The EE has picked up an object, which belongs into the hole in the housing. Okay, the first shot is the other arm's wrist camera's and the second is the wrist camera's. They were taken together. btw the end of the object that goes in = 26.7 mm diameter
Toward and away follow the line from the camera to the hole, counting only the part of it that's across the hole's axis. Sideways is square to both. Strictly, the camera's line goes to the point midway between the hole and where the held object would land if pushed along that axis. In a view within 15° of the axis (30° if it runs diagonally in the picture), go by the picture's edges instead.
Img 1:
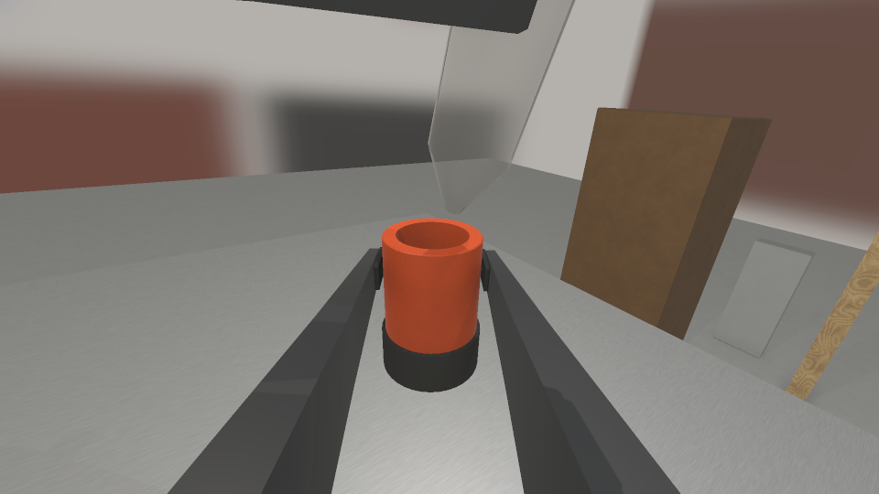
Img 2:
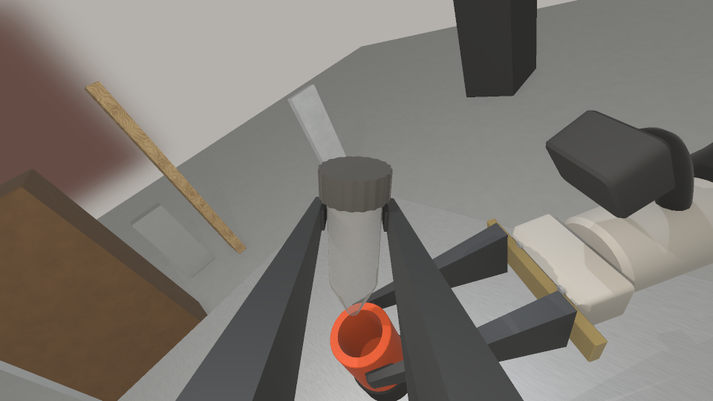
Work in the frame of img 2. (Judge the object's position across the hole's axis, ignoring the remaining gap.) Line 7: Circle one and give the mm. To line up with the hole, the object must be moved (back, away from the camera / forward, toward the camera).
Forward, toward the camera, 6 mm
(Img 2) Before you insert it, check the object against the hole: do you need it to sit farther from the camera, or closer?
Closer
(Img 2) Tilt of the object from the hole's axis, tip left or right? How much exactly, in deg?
left, 25°
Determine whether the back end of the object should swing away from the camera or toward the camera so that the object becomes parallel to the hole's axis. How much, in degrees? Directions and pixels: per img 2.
toward, 1°
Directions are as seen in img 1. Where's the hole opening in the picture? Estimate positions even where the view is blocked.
[432, 234]
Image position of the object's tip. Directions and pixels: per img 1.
[453, 207]
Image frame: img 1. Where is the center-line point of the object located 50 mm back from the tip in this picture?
[495, 63]
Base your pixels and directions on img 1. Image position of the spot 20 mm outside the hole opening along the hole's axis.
[433, 181]
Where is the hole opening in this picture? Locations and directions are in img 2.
[359, 332]
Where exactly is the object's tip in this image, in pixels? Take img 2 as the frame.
[352, 311]
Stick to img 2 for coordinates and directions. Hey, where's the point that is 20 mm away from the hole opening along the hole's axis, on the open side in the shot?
[347, 315]
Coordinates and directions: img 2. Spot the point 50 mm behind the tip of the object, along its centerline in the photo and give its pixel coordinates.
[354, 239]
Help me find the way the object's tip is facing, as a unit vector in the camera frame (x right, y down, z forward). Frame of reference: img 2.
[-0.02, 0.90, 0.44]
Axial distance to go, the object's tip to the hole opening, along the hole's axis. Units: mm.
11 mm
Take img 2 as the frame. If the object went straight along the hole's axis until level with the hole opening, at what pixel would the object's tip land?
[359, 320]
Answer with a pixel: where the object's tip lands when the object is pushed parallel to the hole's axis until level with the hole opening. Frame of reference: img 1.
[452, 235]
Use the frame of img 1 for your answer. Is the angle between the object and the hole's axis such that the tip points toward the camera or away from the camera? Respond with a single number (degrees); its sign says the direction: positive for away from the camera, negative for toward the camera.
23
